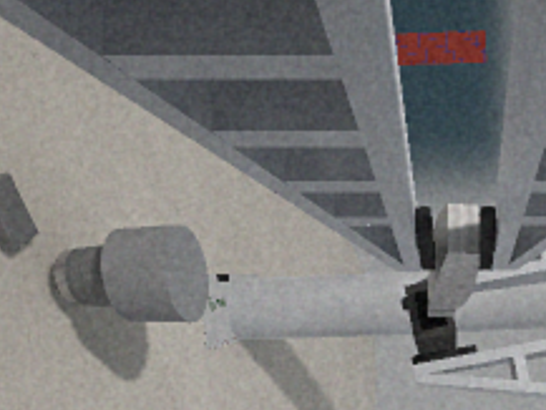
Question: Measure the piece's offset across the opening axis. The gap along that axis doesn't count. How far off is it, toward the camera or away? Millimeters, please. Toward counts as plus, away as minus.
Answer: -1 mm
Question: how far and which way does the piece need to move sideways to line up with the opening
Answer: 2 mm left
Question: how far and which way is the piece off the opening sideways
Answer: 2 mm right
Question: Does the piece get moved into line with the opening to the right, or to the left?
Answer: left
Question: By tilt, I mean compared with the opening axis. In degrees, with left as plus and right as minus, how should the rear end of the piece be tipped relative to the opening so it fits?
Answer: +7.5°
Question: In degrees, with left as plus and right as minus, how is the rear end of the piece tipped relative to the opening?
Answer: -7.5°
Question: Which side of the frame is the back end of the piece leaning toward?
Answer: Right
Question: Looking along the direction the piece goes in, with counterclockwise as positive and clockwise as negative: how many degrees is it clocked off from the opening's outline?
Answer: -10.0°
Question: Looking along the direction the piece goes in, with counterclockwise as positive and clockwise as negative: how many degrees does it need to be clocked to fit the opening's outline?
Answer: 10.0°
